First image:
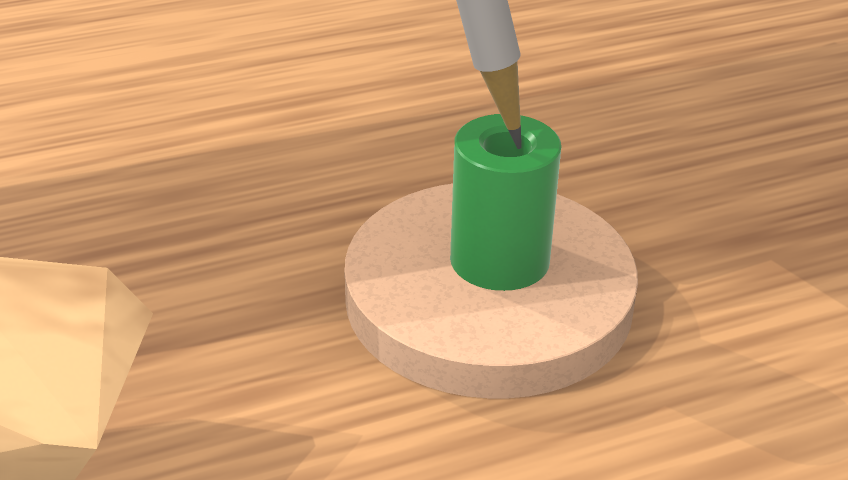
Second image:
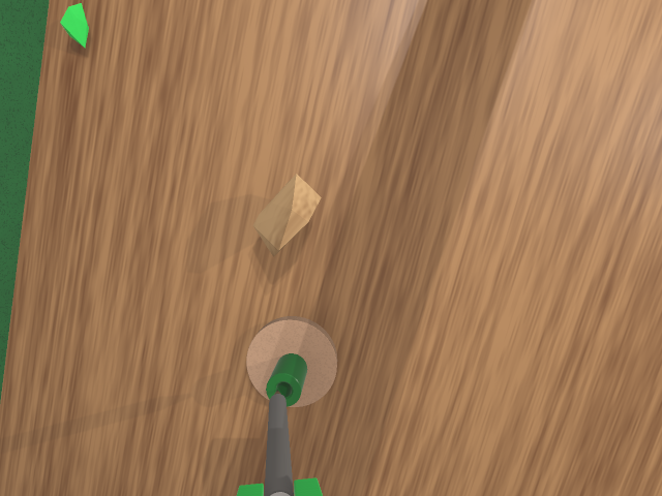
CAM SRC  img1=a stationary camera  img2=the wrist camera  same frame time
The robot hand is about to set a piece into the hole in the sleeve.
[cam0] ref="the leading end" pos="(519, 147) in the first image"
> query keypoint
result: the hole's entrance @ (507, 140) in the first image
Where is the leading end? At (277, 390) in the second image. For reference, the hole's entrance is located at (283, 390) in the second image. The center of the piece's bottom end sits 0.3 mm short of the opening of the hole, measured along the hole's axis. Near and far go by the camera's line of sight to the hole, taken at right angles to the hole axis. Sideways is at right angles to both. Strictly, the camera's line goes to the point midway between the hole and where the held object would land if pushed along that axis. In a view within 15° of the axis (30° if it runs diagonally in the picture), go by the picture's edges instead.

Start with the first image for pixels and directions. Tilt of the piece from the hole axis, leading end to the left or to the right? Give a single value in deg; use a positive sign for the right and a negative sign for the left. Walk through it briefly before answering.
Leading end at (519, 147)
30 mm back along its center line: (485, 15)
If it were straight, that would be at (529, 15)
The difference has a component of 43.4 px to the left
At about 5.25 px/mm, that's 43.4 / 5.25 = 8.3 mm
Its tail end leans asin(8.3 / 30) = 16° that way, so its leading end points to the right
So: 16
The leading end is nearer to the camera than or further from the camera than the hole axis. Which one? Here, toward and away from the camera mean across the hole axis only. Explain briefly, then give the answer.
The first image: leading end at (519, 147), hole at (507, 140)
The second image: leading end at (277, 390), hole at (283, 390)
Let g be the gap along the axis, d the offset away from the first image's camera, and s the offset to the right in the first image
s ≈ 2.4 mm
In the first image it looks -1.2 mm out along the axis: 0.84 g + 0.54 d = -1.2
In the second image it looks -3.4 mm across the axis (right is positive): 0.94 d - 0.35 s = -3.4
Solving: g = 0.3 mm, d = -2.7 mm
So: Nearer
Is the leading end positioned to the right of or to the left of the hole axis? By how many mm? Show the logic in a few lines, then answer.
Leading end at (519, 147), hole at (507, 140)
Gap along the axis ≈ 0.3 mm
Pushed straight in, it lands at (519, 148)
Its miss has a component of 11.8 px to the right
Scale that way ≈ 4.88 px/mm
Offset = 11.8 / 4.88 = 2.4 mm
So: 2.4 mm right
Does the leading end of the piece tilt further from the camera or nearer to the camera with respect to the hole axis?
Nearer
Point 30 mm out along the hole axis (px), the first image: (516, 9)
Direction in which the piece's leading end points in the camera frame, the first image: [0.25, 0.80, 0.54]
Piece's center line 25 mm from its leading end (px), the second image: (277, 405)
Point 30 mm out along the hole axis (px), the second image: (272, 418)
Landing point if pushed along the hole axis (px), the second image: (277, 390)
